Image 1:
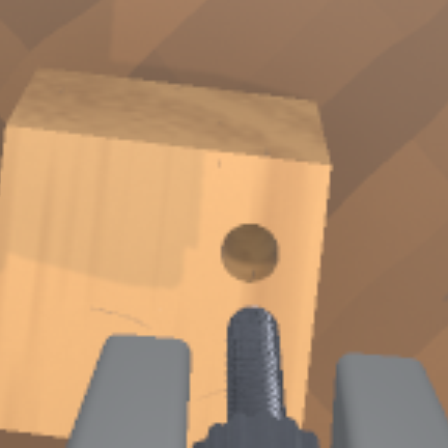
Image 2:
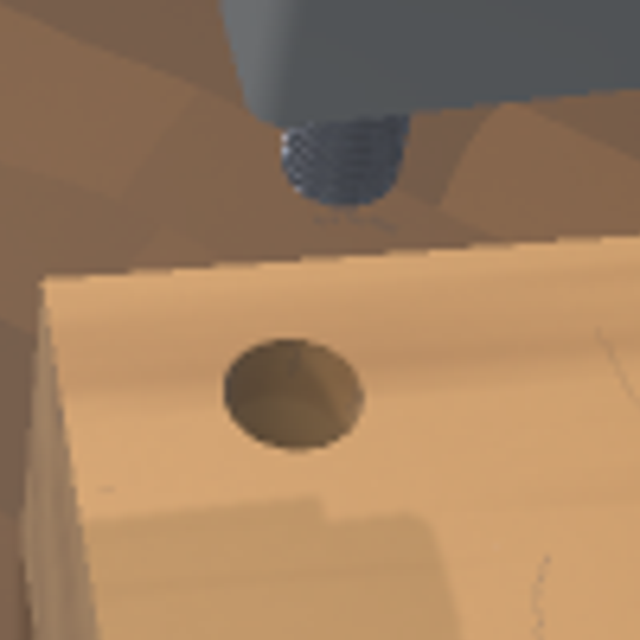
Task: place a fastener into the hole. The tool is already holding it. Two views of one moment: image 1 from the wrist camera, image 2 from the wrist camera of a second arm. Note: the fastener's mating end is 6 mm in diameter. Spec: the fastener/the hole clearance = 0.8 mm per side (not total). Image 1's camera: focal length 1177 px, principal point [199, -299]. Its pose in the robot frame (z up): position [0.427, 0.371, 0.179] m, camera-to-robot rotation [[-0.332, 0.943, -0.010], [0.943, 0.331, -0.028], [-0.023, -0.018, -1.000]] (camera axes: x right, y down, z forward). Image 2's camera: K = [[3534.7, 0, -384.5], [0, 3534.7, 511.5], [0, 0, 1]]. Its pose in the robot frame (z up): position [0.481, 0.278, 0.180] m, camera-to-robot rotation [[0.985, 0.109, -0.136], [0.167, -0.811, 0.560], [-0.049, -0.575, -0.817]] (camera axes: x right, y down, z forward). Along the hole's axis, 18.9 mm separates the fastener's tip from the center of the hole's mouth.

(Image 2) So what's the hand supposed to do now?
It's lined up and straight, so push it straight in.
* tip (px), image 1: [252, 330]
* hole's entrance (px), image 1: [249, 253]
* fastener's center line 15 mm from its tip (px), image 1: [255, 409]
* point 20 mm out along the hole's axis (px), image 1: [253, 333]
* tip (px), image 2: [339, 165]
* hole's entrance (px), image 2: [293, 394]
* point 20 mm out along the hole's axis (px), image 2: [336, 150]
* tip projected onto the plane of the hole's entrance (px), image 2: [298, 394]
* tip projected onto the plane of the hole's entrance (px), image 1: [249, 255]
